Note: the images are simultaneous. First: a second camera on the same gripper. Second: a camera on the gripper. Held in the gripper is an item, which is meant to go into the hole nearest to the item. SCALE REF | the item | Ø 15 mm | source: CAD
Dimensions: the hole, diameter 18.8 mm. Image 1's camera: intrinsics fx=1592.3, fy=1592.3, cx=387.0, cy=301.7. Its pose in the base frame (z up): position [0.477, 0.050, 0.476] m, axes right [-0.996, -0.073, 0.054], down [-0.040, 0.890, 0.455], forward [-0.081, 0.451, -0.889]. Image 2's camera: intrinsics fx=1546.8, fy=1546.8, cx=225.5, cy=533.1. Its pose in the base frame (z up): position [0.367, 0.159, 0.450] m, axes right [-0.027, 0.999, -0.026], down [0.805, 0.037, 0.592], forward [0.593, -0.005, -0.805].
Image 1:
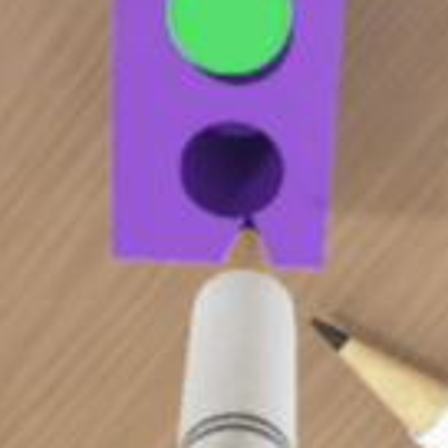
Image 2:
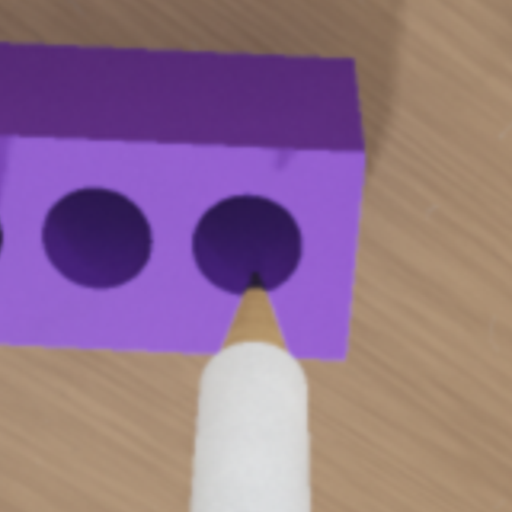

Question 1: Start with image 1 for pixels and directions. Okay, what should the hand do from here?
Shift the item 0.35 cm to the left and 0.14 cm toward the viewer. Then guide it straight in.
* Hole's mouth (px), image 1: (231, 170)
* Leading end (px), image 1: (249, 220)
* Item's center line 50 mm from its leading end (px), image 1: (241, 365)
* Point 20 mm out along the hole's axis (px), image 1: (228, 216)
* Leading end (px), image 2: (255, 276)
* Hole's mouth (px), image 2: (247, 246)
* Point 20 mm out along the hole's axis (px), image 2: (245, 302)
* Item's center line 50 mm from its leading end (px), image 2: (251, 449)
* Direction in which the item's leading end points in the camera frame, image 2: [0.03, -0.59, 0.81]
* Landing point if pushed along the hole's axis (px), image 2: (257, 227)
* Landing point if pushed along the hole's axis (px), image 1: (251, 179)
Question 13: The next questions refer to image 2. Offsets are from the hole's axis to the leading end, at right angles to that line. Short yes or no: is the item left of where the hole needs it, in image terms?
No
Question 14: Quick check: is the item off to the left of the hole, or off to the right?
It's off to the right.
